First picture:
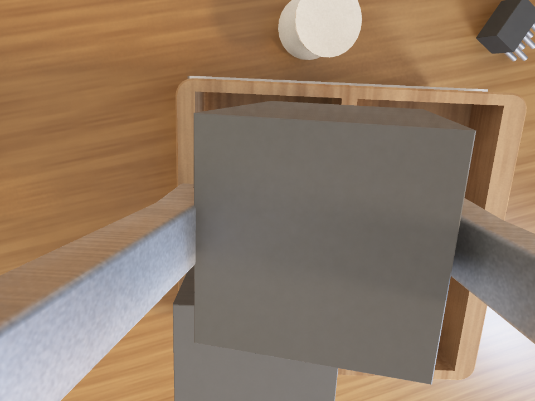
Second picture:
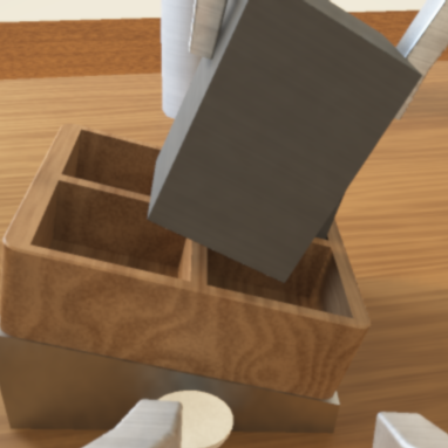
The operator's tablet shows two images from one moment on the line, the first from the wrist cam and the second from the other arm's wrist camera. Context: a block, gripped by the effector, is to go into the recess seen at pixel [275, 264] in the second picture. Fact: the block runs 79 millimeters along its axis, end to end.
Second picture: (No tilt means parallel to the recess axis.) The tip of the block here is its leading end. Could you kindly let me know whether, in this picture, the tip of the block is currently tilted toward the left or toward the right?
The tip is tilted toward the left.
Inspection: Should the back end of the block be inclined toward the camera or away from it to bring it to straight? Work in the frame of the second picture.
The back end should be inclined 3° toward the camera.
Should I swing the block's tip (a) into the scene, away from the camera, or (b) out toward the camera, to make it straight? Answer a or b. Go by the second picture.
a
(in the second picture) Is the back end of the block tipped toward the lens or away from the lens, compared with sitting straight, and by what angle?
Away from the lens, 3°
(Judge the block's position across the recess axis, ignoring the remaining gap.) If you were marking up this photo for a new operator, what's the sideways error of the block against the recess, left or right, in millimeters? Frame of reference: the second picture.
Left, 28 mm
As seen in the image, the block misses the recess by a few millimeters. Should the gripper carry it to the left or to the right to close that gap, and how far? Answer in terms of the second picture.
To the right, 28 mm
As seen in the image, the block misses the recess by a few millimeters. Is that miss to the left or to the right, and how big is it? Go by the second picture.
To the left, 28 mm
